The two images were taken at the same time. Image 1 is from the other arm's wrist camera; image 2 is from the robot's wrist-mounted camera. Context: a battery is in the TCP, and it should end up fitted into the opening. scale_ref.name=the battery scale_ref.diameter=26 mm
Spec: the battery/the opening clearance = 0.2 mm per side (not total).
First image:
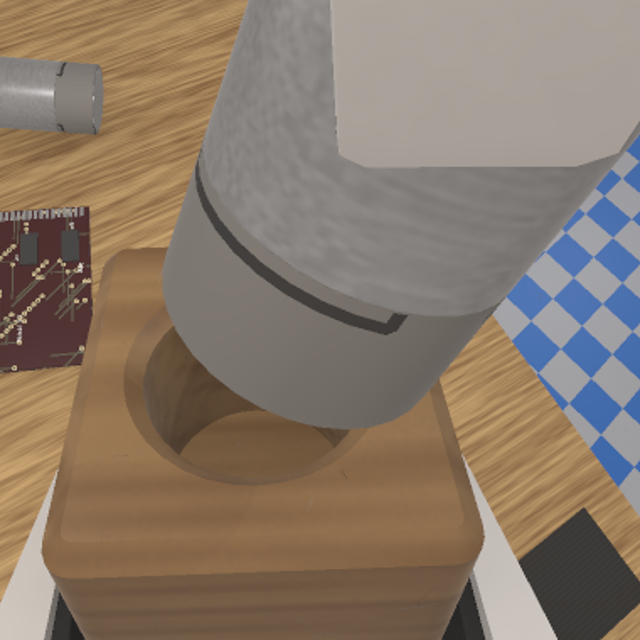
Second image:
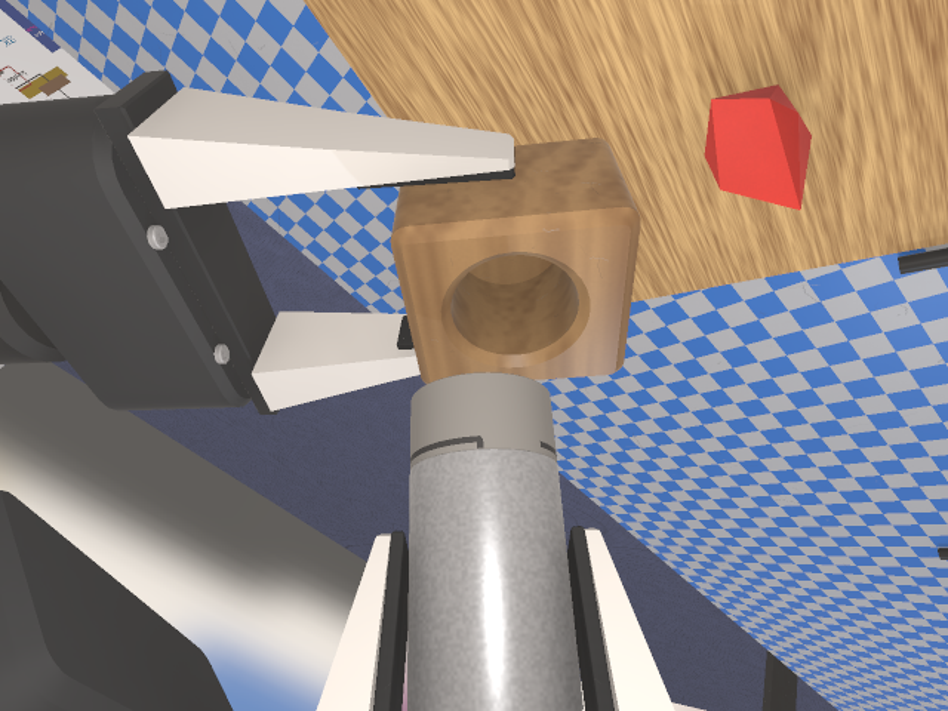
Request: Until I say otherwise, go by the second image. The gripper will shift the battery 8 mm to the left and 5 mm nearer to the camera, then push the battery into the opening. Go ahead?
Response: No. That move goes the wrong way. Tilt the battery's back end 20° nearer to the camera, pivoting on its tip. Shift the battery 8 mm to the right and 5 mm nearer to the camera. Then slide it straight in.
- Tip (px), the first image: [302, 303]
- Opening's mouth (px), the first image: [253, 364]
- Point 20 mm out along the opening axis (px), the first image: [247, 234]
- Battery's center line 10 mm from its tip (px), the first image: [346, 221]
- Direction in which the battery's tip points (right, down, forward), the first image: [-0.31, 0.73, 0.61]
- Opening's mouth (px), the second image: [515, 315]
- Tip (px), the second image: [480, 400]
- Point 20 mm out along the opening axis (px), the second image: [522, 386]
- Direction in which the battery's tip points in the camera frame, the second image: [-0.04, -0.89, 0.45]
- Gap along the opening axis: 18 mm
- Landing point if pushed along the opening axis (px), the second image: [478, 335]
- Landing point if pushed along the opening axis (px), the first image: [298, 420]
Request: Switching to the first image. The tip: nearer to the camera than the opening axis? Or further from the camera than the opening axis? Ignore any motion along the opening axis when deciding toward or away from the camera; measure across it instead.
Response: Nearer
